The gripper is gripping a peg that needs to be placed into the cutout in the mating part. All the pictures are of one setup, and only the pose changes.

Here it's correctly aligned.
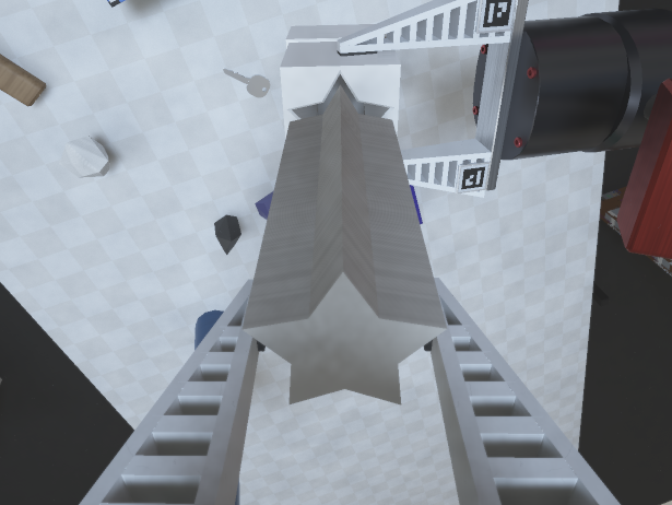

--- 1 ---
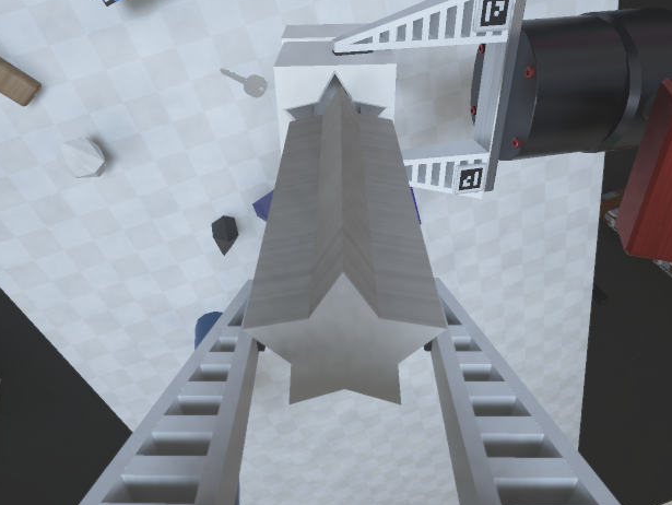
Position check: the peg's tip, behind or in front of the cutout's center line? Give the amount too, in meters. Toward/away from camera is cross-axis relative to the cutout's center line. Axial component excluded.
Behind, 0.001 m
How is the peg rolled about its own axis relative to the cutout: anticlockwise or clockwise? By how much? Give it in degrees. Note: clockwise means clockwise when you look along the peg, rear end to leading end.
0 deg
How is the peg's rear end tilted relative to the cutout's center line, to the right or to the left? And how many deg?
0 deg
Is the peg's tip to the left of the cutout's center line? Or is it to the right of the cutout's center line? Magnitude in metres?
Right, 0.002 m
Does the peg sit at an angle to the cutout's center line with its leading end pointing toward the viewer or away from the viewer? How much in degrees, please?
0 deg

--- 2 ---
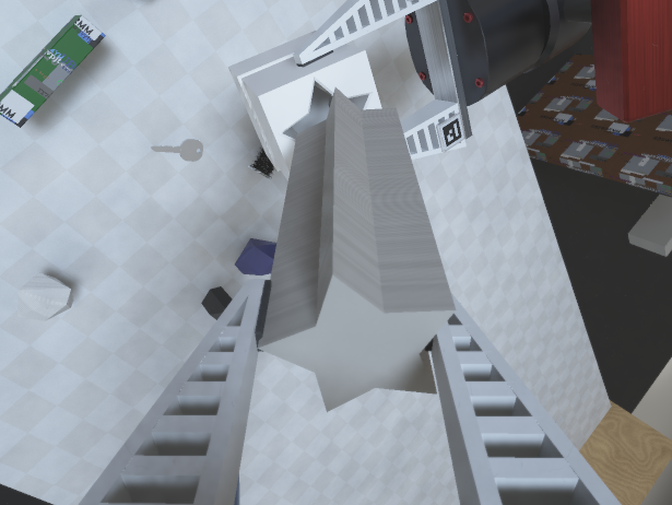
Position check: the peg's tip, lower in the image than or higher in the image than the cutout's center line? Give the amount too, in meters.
0.000 m
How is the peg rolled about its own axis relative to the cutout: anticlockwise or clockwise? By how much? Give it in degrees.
Clockwise, 2 deg
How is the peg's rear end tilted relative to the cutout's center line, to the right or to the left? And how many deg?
Left, 20 deg
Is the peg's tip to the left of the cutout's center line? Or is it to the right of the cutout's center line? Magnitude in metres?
Right, 0.003 m
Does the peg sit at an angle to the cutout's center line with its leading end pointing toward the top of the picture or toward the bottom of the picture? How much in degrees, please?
Up, 7 deg

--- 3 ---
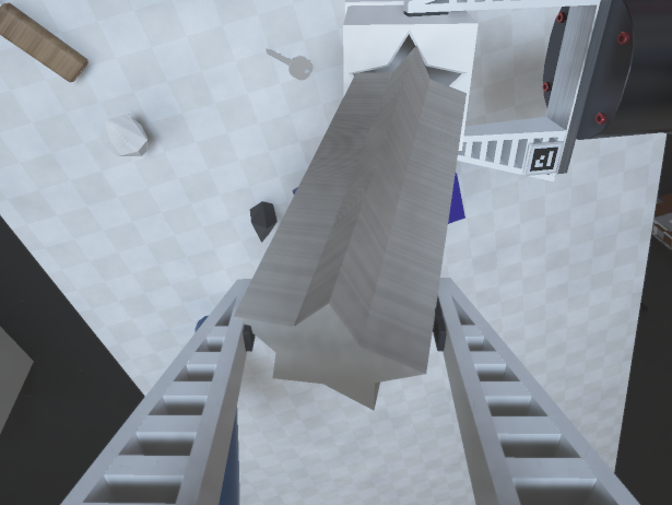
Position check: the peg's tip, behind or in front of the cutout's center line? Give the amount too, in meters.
0.000 m
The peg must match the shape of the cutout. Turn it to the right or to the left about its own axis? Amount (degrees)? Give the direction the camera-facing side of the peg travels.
Left, 6 deg
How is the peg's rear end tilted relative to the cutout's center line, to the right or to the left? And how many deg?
Left, 15 deg
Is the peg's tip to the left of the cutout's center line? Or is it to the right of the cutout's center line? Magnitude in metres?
0.000 m
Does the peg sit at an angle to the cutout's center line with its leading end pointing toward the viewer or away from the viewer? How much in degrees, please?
Toward, 9 deg

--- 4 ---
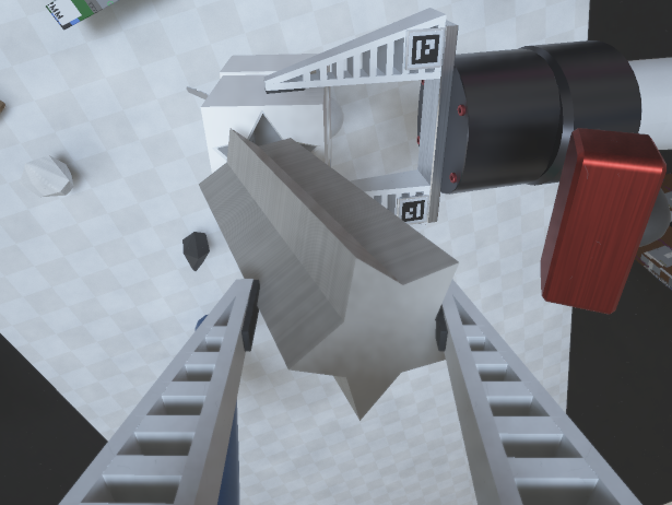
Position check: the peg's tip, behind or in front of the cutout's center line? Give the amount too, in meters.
Behind, 0.002 m
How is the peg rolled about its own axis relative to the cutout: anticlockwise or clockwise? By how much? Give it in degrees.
Anticlockwise, 17 deg
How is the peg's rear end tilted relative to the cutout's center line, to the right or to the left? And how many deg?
Right, 20 deg
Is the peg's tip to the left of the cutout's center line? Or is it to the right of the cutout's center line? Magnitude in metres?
Left, 0.005 m
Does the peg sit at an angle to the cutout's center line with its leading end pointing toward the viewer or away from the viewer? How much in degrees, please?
Away, 17 deg

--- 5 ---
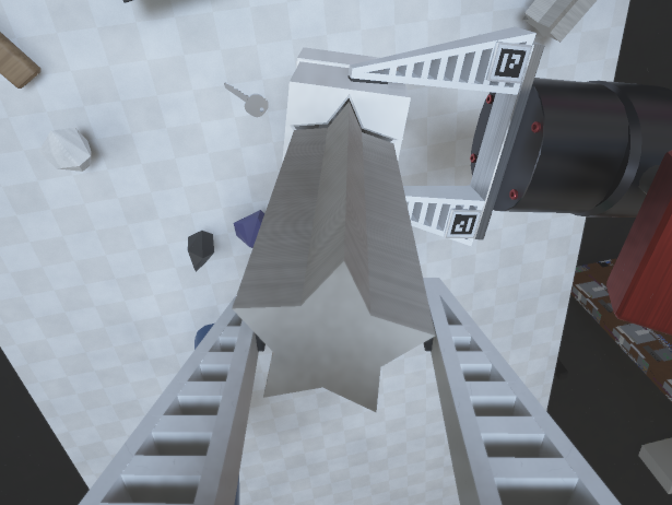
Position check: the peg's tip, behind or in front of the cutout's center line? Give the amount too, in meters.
0.000 m
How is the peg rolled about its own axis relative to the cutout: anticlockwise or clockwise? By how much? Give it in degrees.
0 deg
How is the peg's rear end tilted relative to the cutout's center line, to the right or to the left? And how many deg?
0 deg
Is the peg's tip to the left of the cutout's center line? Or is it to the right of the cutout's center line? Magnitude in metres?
0.000 m
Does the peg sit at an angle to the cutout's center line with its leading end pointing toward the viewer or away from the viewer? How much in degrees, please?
0 deg

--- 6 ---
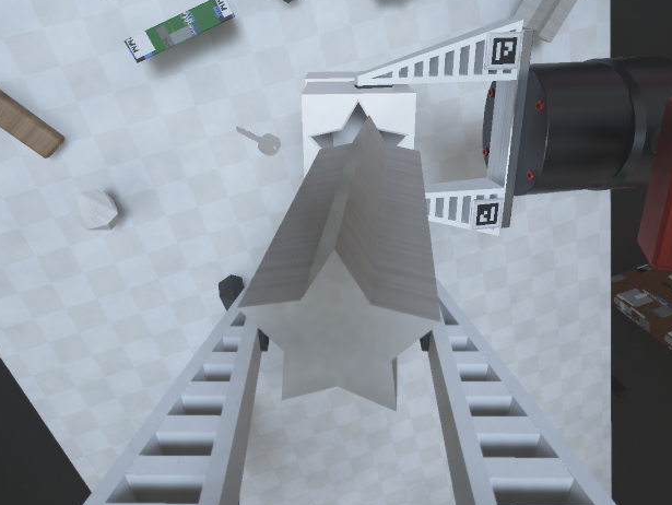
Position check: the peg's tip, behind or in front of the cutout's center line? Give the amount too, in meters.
Behind, 0.003 m
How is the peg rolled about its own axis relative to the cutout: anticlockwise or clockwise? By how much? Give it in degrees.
0 deg
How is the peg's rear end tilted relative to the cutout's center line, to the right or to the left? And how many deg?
Left, 7 deg
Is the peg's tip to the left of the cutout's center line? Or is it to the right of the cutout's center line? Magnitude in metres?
Right, 0.004 m
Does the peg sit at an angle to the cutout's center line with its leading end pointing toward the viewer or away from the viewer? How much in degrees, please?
Toward, 1 deg

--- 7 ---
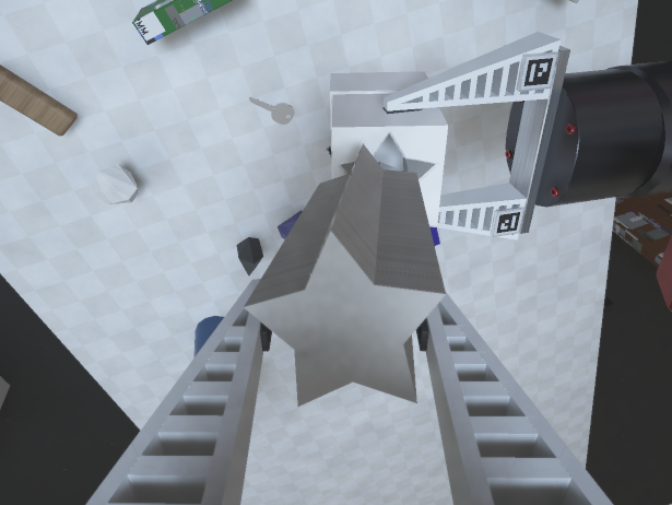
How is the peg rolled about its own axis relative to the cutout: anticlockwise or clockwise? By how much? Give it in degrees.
Anticlockwise, 8 deg
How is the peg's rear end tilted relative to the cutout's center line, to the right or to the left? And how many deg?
Left, 4 deg
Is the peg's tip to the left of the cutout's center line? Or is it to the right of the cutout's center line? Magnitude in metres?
Left, 0.009 m
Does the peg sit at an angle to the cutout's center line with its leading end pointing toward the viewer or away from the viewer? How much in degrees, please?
Away, 17 deg
